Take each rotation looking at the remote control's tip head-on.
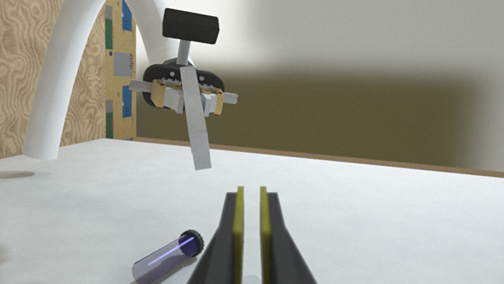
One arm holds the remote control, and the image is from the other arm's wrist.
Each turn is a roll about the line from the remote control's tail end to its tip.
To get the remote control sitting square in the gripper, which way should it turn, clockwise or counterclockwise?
clockwise
